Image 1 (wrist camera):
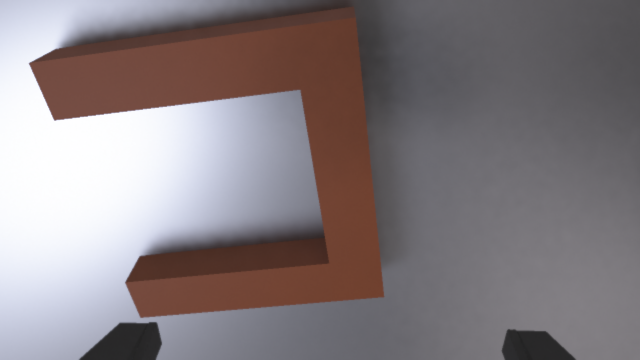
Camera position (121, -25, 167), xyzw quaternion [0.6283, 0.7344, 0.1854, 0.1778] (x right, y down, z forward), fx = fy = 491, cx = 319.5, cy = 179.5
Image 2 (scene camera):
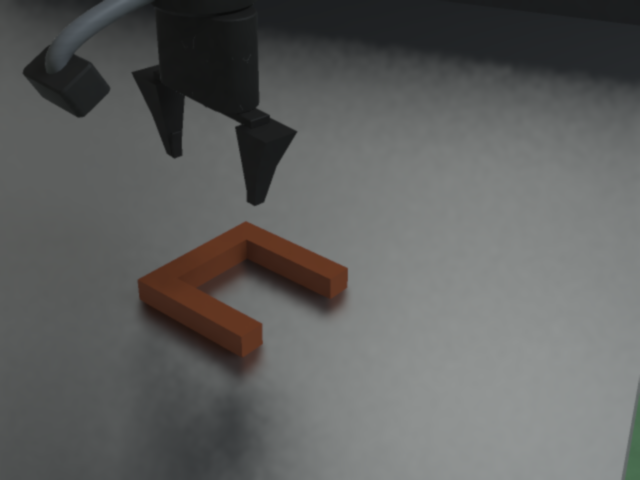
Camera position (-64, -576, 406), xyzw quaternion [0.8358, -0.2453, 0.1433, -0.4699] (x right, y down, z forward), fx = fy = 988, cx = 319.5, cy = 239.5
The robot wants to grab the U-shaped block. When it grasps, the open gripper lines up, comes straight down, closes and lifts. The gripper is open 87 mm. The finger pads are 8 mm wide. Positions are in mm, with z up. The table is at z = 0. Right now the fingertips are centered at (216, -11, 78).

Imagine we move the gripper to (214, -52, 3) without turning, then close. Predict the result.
A finger hits the U-shaped block on the way in.

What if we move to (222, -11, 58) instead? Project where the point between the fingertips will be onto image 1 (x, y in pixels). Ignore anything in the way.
(328, 294)
